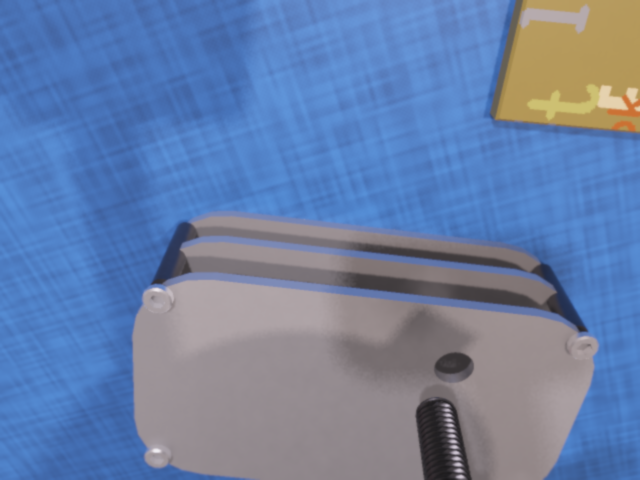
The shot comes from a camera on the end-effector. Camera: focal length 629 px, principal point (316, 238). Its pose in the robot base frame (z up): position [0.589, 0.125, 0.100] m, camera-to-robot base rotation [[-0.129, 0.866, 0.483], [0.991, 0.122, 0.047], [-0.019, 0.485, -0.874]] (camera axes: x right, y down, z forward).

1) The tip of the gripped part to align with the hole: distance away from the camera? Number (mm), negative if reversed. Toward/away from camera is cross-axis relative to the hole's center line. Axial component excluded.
4.3
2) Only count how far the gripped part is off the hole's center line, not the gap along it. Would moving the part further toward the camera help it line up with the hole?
No
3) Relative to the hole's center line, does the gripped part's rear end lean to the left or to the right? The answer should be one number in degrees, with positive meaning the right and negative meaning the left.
-1
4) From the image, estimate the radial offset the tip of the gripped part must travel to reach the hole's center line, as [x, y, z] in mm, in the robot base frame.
[1.9, 6.8, 0.0]
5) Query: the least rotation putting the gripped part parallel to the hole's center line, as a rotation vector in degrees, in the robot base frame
[-2, 1, 0]
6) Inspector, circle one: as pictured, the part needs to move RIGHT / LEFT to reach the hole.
Right
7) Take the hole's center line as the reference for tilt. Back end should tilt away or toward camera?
away
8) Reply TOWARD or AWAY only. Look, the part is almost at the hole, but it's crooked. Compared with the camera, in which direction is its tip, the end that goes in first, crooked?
AWAY
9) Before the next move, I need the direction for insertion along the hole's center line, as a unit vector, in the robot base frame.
[0.00, 0.00, -1.00]
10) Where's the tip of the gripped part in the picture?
(435, 411)
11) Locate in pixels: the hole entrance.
(454, 367)
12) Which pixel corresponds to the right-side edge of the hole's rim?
(474, 364)
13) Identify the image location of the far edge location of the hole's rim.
(457, 382)
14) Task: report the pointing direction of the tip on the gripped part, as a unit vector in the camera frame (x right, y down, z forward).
[0.05, -0.46, 0.89]
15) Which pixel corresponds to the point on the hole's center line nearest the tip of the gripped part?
(468, 422)
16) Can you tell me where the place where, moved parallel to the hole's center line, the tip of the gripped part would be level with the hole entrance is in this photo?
(424, 357)
